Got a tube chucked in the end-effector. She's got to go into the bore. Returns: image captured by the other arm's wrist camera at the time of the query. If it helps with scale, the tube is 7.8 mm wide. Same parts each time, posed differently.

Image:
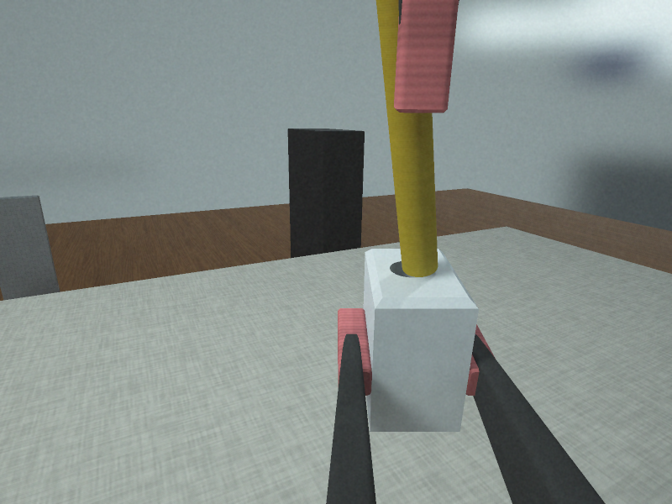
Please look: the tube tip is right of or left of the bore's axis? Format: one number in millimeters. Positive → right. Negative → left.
2
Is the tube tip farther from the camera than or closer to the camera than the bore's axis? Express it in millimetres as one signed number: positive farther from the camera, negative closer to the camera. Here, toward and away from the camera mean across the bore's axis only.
-1
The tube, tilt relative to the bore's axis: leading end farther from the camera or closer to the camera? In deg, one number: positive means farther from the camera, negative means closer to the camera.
13
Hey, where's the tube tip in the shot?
(419, 266)
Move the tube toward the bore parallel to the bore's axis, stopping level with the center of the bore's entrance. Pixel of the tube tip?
(419, 271)
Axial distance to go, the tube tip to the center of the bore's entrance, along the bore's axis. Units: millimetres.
1 mm

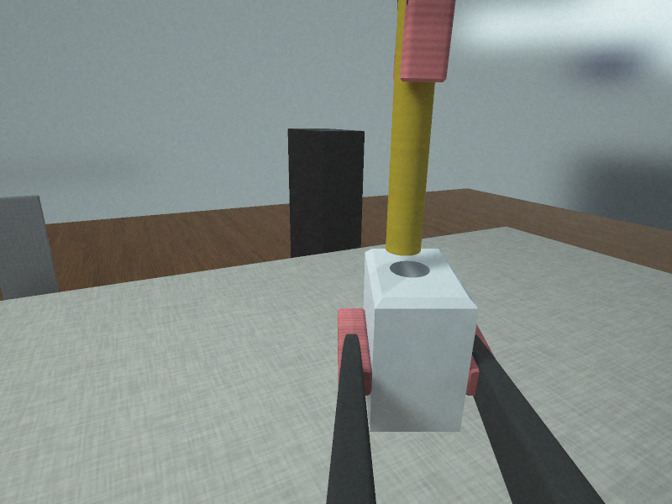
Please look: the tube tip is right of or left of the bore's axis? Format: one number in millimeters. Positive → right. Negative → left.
-2
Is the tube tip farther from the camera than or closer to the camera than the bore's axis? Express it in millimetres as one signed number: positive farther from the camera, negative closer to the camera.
1
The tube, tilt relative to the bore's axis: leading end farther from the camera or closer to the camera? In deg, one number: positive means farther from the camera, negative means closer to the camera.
0
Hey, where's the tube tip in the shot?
(403, 249)
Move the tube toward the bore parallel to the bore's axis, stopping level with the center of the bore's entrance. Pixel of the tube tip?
(401, 266)
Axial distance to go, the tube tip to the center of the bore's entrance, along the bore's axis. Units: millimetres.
4 mm

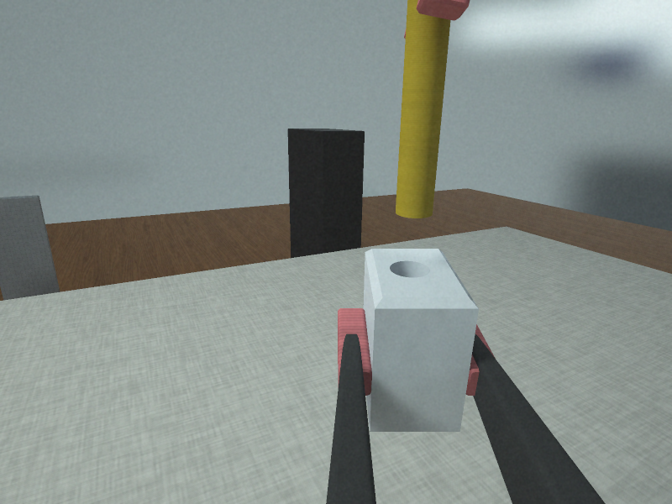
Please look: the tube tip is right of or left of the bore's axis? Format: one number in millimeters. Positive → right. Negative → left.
0
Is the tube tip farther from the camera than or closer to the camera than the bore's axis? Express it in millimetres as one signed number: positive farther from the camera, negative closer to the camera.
0
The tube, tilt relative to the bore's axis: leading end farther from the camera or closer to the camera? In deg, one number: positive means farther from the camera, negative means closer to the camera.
0
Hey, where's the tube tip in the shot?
(413, 212)
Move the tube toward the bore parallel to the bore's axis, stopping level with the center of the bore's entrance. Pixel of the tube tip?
(409, 268)
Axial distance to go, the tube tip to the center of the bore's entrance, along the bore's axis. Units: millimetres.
13 mm

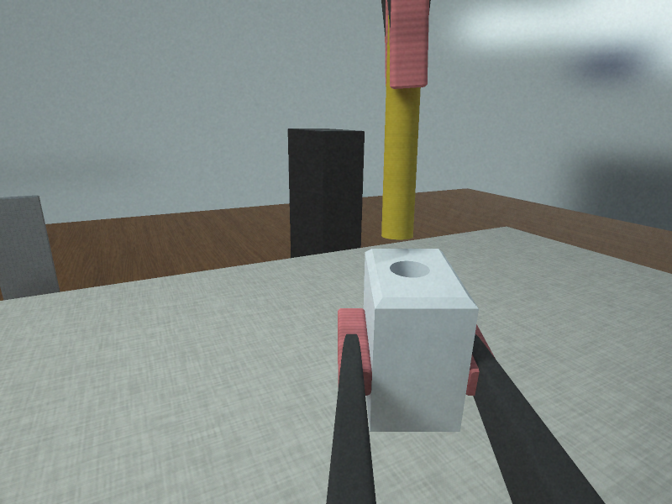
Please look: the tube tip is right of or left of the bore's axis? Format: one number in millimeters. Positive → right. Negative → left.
-3
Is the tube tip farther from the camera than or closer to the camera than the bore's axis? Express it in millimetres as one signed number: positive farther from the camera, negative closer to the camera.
11
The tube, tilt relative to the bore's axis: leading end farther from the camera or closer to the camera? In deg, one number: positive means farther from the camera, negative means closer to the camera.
-8
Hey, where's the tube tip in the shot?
(397, 236)
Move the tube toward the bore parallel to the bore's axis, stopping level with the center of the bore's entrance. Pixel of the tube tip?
(396, 249)
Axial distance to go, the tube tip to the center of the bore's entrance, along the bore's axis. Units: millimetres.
4 mm

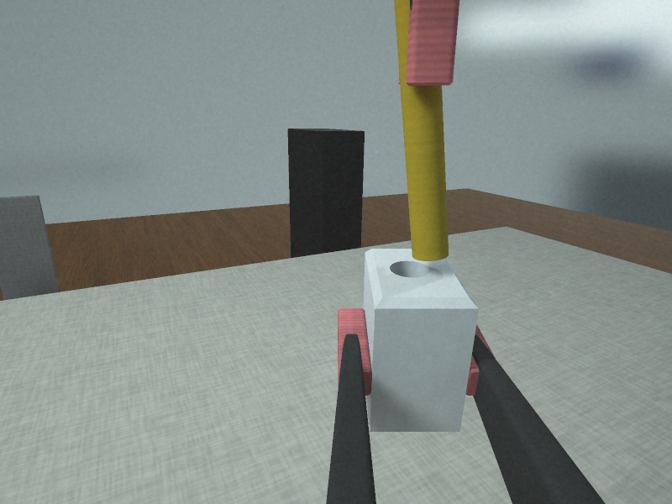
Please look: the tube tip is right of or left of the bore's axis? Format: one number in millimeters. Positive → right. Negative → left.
4
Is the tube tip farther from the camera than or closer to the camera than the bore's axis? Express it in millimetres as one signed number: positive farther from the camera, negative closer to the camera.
0
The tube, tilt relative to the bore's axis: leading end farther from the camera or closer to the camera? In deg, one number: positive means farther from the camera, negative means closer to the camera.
-2
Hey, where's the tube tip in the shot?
(430, 254)
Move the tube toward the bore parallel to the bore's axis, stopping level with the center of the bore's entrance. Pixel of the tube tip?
(428, 271)
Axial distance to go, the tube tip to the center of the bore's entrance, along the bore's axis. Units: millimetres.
4 mm

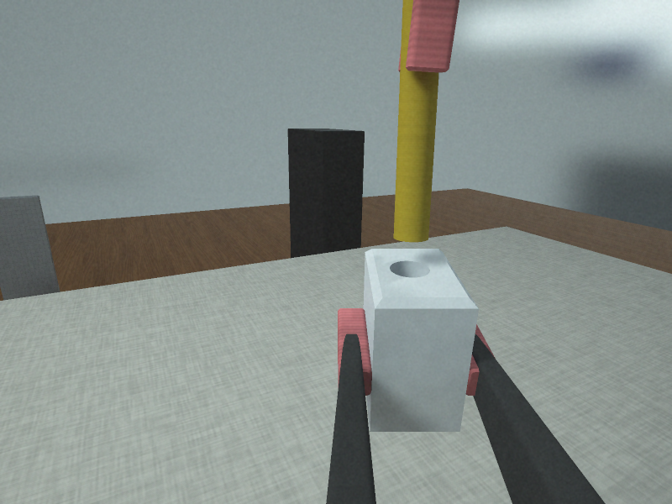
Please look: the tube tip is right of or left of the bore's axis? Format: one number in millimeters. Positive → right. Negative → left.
0
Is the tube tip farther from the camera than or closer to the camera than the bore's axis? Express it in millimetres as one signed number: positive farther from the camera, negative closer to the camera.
3
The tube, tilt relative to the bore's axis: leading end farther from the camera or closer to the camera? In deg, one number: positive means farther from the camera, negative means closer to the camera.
-6
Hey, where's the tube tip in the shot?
(410, 237)
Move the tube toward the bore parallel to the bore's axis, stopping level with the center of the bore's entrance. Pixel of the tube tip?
(409, 263)
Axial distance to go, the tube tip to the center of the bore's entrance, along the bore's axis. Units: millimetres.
6 mm

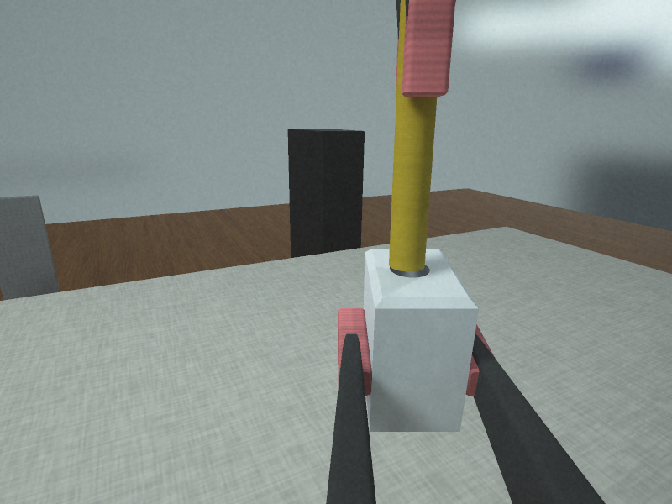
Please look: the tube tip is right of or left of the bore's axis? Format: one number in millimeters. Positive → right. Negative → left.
-1
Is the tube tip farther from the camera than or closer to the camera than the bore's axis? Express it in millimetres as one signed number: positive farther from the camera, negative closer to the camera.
-2
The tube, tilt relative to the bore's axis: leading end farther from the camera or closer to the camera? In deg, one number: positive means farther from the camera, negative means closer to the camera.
-4
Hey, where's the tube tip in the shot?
(406, 265)
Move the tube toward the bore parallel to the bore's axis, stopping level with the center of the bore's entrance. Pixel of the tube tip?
(406, 271)
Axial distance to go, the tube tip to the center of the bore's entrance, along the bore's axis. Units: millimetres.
2 mm

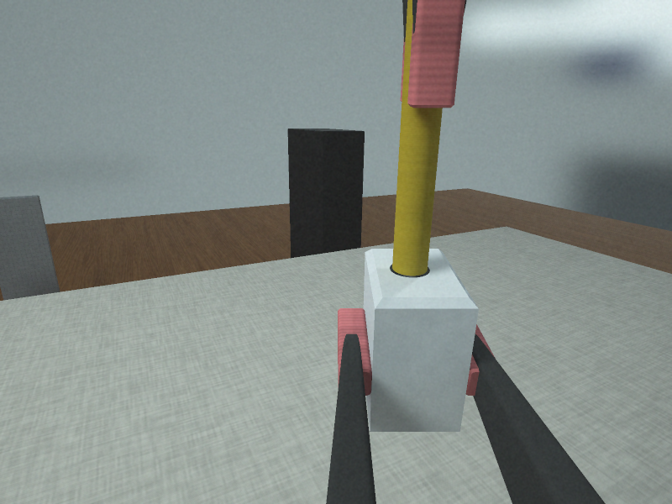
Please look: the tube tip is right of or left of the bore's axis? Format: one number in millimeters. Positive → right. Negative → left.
0
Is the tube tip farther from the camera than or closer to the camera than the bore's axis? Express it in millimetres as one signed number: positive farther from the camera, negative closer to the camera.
0
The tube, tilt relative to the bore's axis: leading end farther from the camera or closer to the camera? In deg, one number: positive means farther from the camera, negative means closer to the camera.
0
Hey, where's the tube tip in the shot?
(409, 268)
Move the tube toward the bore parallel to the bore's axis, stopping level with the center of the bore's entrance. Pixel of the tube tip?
(409, 268)
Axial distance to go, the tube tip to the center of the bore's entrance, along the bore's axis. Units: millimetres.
0 mm
